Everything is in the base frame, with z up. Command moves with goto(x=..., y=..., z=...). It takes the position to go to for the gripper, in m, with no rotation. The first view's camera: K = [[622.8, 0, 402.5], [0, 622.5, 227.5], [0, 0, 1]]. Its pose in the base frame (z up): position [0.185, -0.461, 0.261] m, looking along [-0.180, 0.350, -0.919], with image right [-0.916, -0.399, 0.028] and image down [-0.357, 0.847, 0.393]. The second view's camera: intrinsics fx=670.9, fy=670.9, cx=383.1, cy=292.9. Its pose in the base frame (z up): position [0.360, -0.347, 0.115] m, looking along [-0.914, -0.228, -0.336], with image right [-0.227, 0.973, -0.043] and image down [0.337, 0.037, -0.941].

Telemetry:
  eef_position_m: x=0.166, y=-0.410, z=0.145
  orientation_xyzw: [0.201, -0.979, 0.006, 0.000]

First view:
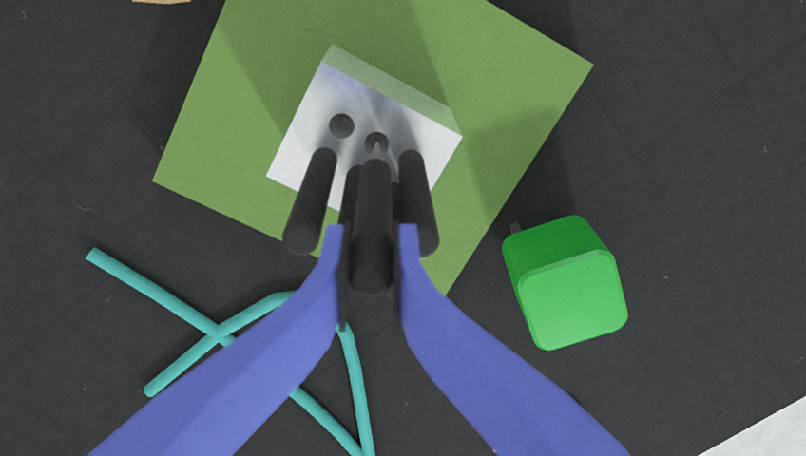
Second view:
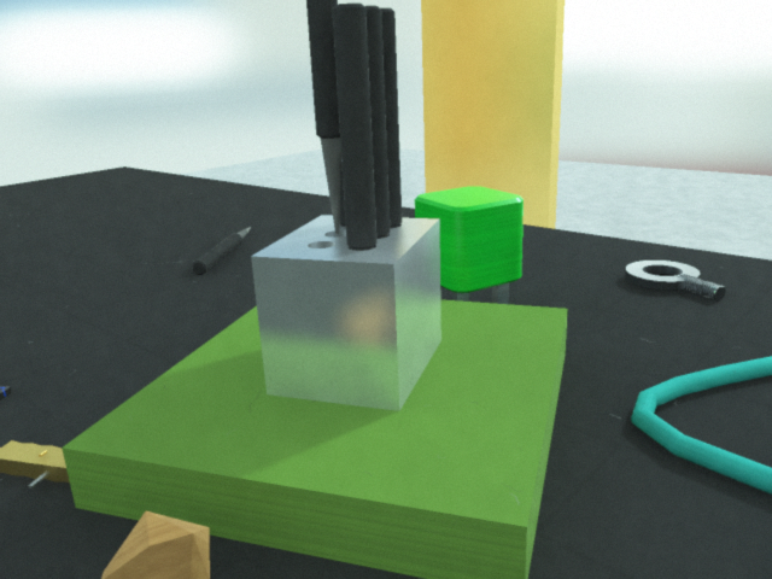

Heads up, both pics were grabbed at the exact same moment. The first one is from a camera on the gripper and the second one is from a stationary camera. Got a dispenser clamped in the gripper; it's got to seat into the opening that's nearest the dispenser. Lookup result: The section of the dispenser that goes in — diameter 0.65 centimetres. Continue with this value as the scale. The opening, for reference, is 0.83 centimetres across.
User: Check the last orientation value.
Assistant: [0.201, -0.979, 0.006, 0.000]
